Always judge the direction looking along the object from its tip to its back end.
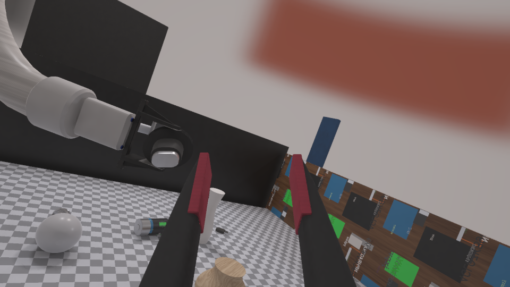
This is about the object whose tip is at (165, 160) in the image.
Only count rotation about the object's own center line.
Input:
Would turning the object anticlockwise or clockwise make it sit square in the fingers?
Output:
clockwise
